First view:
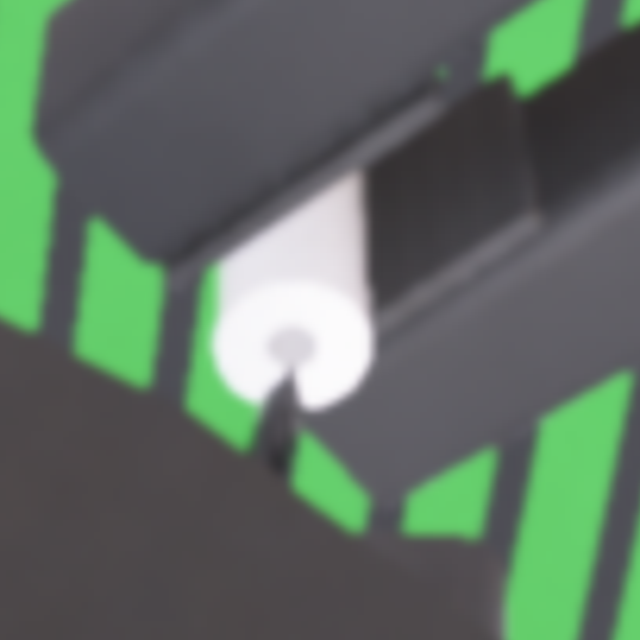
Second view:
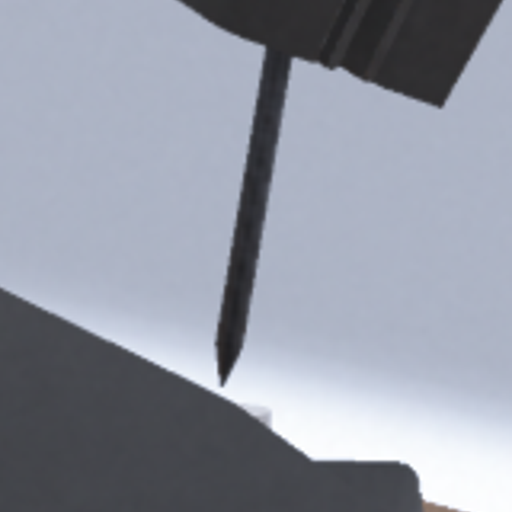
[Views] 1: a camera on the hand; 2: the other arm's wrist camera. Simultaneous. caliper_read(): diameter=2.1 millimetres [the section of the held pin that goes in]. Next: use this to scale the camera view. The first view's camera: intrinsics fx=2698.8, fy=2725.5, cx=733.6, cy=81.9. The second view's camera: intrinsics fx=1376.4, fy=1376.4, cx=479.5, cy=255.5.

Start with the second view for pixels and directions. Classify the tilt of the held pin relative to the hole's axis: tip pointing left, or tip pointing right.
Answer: left

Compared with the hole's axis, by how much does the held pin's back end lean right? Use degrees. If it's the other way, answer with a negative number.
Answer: 9

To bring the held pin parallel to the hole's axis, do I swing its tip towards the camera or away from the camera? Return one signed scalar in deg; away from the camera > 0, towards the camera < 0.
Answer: 3

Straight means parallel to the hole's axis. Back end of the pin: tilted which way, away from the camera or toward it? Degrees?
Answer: Away from the camera, 3°
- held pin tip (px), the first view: (293, 368)
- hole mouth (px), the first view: (292, 347)
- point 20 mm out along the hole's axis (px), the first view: (293, 620)
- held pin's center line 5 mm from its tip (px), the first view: (276, 424)
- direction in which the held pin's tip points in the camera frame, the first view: [0.01, -0.43, 0.90]
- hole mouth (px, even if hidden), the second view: (221, 410)
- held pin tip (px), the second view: (221, 387)
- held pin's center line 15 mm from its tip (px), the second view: (255, 187)
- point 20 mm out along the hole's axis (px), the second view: (224, 139)
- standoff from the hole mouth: 1.7 mm
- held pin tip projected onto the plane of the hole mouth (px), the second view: (221, 410)
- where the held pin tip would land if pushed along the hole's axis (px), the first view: (292, 347)
